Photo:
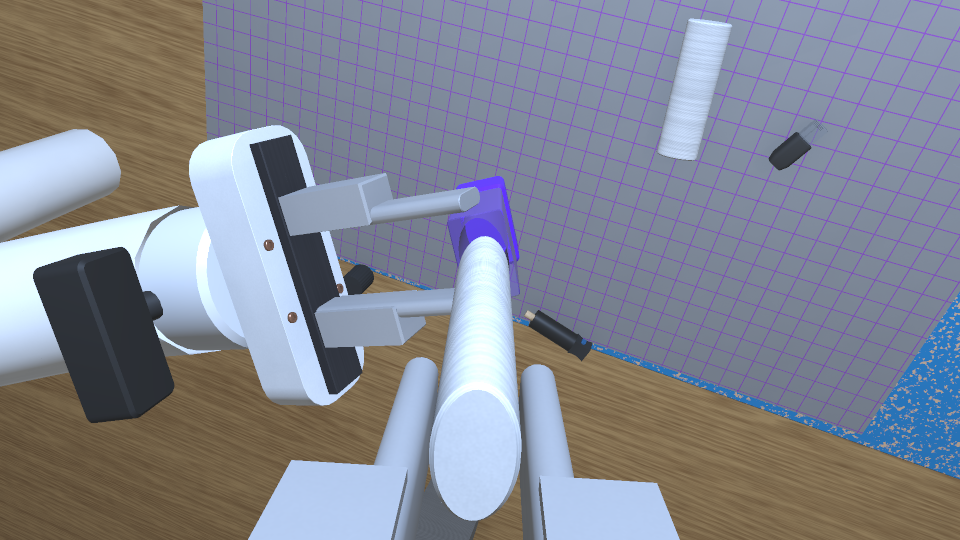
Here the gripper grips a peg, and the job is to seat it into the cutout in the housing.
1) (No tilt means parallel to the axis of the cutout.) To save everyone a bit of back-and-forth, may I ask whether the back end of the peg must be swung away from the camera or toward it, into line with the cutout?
Toward

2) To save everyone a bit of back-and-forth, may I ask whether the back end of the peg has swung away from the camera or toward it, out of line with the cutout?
Away

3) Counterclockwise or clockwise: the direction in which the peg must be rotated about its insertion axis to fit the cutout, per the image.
counterclockwise

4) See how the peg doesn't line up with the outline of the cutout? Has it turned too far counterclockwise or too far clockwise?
clockwise
